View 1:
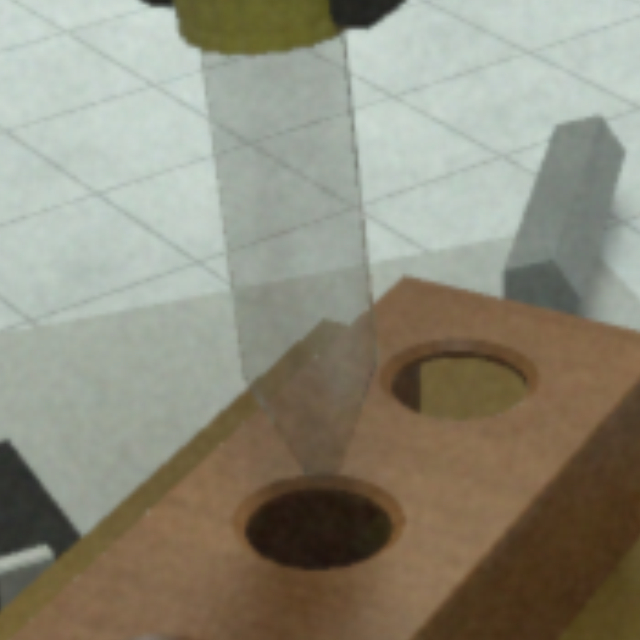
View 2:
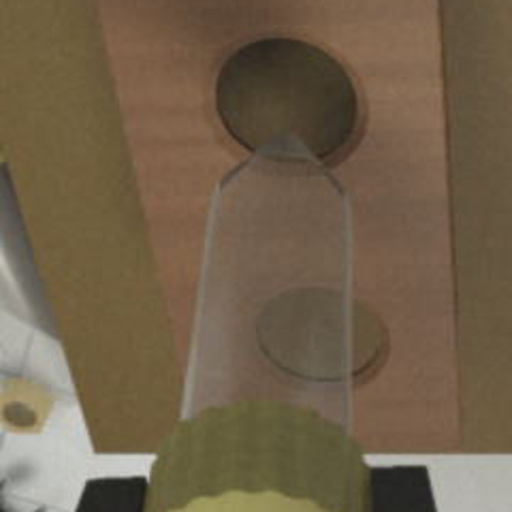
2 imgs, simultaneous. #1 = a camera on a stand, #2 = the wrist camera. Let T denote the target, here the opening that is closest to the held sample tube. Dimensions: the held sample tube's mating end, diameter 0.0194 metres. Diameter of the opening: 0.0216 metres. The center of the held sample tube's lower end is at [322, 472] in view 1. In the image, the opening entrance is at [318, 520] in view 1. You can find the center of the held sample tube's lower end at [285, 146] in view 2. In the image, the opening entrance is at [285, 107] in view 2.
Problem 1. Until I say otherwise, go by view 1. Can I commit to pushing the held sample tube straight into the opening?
No. Swing the held sample tube's back end 5° right and 3° to the near side, pivoting on its tip. Shift the held sample tube 0.8 mm left and 2.7 mm to the near side. Then slide it straight in.
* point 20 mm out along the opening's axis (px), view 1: [315, 402]
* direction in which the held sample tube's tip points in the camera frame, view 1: [0.11, 0.84, 0.54]
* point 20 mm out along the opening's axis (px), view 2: [265, 181]
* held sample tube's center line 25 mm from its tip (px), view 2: [278, 246]
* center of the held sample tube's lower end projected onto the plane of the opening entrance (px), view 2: [291, 122]
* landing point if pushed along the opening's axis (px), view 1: [323, 510]
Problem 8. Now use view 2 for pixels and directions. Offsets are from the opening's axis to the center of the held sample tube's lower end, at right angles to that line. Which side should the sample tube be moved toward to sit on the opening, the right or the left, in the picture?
left
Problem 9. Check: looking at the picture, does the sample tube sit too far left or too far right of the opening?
Too far right
